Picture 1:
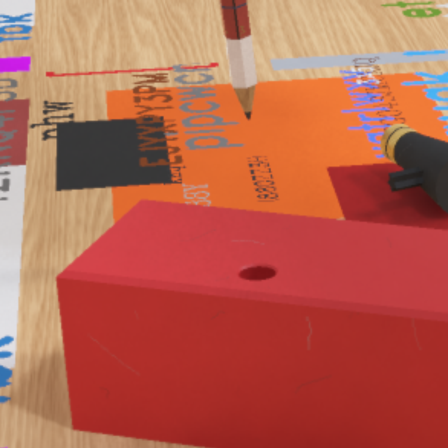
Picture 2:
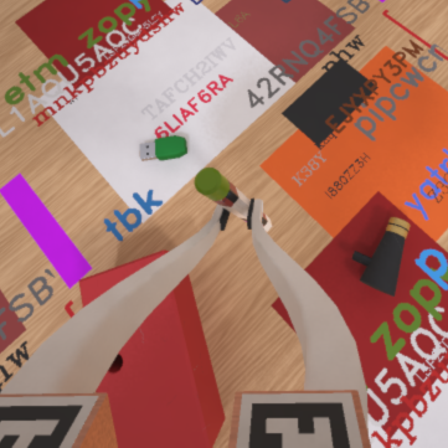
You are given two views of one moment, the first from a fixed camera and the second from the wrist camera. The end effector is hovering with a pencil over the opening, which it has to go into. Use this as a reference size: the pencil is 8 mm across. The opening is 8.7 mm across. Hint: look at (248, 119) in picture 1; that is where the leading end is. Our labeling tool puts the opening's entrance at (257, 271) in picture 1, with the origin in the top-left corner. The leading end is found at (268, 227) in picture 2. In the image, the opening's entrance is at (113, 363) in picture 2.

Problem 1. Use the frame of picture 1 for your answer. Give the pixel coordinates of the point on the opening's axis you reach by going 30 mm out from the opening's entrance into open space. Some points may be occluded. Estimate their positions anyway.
(250, 150)
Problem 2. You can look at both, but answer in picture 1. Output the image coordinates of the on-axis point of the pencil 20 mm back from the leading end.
(240, 53)
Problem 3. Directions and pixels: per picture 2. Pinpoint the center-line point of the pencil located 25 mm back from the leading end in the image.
(260, 220)
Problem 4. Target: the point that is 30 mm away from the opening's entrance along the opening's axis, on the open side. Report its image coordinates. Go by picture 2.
(81, 378)
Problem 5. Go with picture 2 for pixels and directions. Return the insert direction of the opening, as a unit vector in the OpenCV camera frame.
[0.05, 0.33, 0.94]
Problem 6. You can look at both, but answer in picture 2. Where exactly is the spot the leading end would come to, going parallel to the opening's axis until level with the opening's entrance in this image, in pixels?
(268, 227)
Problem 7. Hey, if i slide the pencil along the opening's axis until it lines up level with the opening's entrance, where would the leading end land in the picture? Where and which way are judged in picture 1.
(249, 124)
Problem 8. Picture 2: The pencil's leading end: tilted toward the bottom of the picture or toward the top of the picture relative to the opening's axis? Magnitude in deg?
0 degrees
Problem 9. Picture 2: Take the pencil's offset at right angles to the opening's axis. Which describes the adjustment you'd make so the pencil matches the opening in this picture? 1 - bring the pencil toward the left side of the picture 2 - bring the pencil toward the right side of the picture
1
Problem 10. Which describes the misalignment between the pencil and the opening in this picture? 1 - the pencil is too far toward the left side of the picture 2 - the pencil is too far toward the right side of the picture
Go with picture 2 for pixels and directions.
2
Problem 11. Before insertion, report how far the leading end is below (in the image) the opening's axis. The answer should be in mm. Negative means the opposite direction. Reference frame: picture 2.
-66.7
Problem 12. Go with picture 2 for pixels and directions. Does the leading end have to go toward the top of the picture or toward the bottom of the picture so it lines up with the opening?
down
